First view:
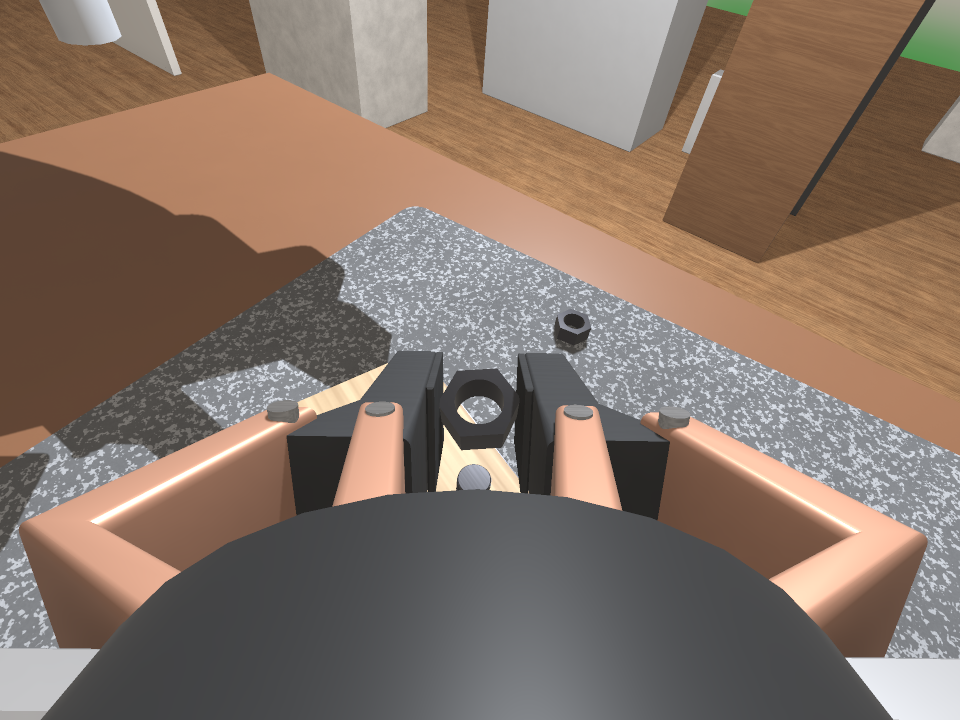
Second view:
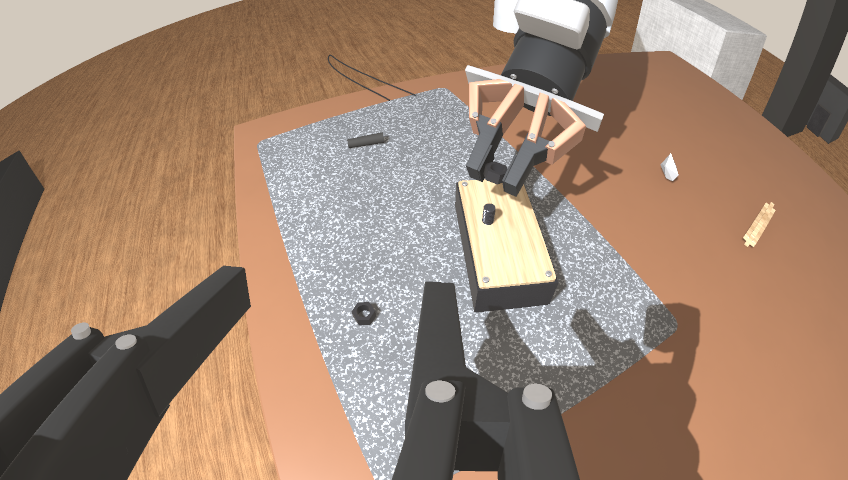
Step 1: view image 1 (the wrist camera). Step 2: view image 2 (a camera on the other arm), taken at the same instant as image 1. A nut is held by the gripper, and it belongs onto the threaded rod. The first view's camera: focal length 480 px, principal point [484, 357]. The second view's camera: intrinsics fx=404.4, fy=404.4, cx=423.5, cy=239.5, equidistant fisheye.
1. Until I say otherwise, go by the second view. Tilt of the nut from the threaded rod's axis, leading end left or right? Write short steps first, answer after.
Leading end at [494, 177]
10 mm back along its center line: [497, 166]
If it were straight, that would be at [496, 167]
The difference has a component of 1.6 px right
At about 1.38 px/mm, that's 1.6 / 1.38 = 1.2 mm
Its tail end leans asin(1.2 / 10) = 7° that way, so its leading end points left
So: Left
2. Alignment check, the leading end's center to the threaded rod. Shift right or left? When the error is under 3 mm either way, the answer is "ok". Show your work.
Leading end at [494, 177], threaded rod at [489, 207]
Gap along the axis ≈ 31.4 mm
Pushed straight on, it lands at [490, 207]
Its miss has a component of 1.1 px right
Scale that way ≈ 1.25 px/mm
Offset = 1.1 / 1.25 = 0.9 mm
So: ok
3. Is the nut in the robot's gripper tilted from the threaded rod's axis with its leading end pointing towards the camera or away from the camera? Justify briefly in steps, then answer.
Leading end at [494, 177]
10 mm back along its center line: [497, 166]
If it were straight, that would be at [496, 167]
The difference has a component of 1.2 px away from the camera
At about 0.85 px/mm, that's 1.2 / 0.85 = 1.4 mm
Its tail end leans asin(1.4 / 10) = 8° that way, so its leading end points towards the camera
So: Towards
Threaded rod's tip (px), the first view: [474, 478]
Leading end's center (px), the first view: [479, 417]
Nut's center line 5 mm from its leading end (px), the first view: [479, 407]
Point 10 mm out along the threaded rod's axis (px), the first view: [476, 461]
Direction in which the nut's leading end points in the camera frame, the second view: [-0.12, 0.73, 0.67]
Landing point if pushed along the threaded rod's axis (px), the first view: [471, 478]
